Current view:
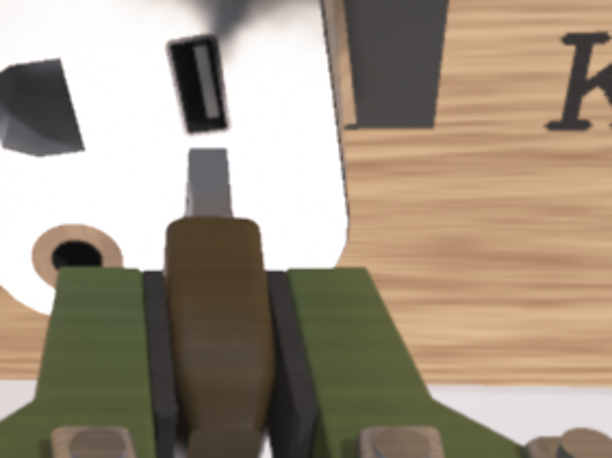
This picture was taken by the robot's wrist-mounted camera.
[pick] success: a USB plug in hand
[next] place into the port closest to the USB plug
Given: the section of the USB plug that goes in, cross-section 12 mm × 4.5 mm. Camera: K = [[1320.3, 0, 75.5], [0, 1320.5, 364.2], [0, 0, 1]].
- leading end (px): x=204, y=186
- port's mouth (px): x=199, y=87
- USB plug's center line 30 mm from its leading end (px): x=218, y=391
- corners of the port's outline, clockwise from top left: x=168, y=43, x=211, y=37, x=228, y=128, x=187, y=134
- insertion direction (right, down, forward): [0.11, -0.69, 0.71]
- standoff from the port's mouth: 12 mm
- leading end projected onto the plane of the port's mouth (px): x=208, y=127

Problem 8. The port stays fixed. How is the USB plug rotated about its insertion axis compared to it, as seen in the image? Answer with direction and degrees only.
clockwise 13.3 degrees

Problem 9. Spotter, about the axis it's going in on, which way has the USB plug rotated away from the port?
Clockwise

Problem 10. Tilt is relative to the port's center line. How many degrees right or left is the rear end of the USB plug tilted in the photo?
5.0° right.

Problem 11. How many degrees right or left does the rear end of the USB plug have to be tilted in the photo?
5.0° left.

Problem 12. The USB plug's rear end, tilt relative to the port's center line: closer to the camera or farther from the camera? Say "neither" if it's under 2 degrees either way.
farther

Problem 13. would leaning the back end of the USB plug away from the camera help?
no

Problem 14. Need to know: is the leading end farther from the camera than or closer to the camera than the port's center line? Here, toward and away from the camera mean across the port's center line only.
farther

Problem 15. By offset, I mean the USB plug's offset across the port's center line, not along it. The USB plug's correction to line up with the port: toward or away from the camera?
Toward
